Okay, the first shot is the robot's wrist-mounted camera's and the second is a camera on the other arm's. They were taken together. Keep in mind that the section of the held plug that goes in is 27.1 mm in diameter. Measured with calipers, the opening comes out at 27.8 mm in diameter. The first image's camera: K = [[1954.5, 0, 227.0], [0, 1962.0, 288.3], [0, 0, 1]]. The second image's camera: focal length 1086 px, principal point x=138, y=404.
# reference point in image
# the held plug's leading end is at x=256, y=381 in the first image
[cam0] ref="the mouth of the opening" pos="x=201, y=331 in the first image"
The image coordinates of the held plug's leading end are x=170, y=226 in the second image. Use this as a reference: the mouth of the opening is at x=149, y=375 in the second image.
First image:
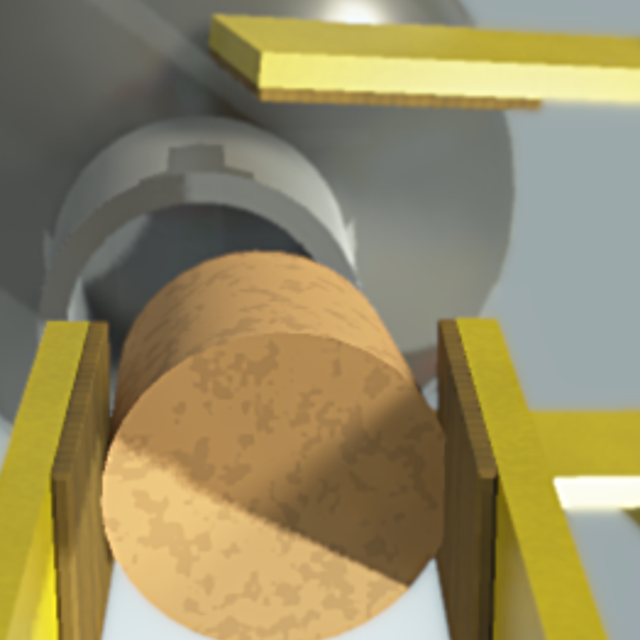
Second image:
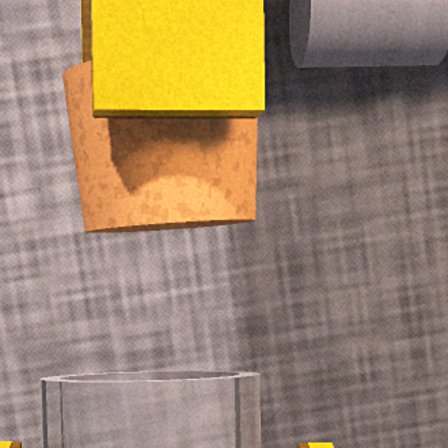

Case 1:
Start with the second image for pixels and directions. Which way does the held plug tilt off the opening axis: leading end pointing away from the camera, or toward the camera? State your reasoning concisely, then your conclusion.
Leading end at x=170, y=226
10 mm back along its center line: x=165, y=158
If it were straight, that would be at x=168, y=158
The difference has a component of 0.5 px toward the camera
At about 1.04 px/mm, that's 0.5 / 1.04 = 0.5 mm
Its rear end leans asin(0.5 / 10) = 3° that way, so its leading end points away from the camera
Final answer: away
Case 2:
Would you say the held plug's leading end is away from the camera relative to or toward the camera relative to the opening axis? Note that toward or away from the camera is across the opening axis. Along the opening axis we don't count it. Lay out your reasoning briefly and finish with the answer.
The second image: leading end at x=170, y=226, opening at x=149, y=375
The first image: leading end at x=256, y=381, opening at x=201, y=331
Let g be the gap along the axis, d the offset away from the second image's camera, and s the offset to the right in the second image
s ≈ 3.7 mm
In the second image it looks 22.2 mm out along the axis: 1.0 g + 0.05 d = 22.2
In the first image it looks 4.9 mm across the axis (right is positive): -0.99 d + 0.11 s = 4.9
Solving: g = 22.4 mm, d = -4.5 mm
Final answer: toward
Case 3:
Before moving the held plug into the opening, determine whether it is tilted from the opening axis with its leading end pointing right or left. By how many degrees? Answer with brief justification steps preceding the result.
Leading end at x=170, y=226
10 mm back along its center line: x=165, y=158
If it were straight, that would be at x=168, y=158
The difference has a component of 2.8 px left
At about 6.74 px/mm, that's 2.8 / 6.74 = 0.4 mm
Its rear end leans asin(0.4 / 10) = 2° that way, so its leading end points right
Final answer: 2° right
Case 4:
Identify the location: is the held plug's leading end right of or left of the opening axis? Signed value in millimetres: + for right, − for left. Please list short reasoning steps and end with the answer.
Leading end at x=170, y=226, opening at x=149, y=375
Gap along the axis ≈ 22.4 mm
Pushed straight in, it lands at x=173, y=376
Its miss has a component of 23.9 px right
Scale that way ≈ 6.55 px/mm
Offset = 23.9 / 6.55 = 3.6 mm
Final answer: +3.6
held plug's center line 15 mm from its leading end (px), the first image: x=270, y=453
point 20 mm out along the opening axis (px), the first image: x=203, y=404
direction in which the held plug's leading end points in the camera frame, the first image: [-0.07, -0.36, 0.93]
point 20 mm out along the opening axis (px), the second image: x=146, y=245
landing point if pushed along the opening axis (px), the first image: x=248, y=301
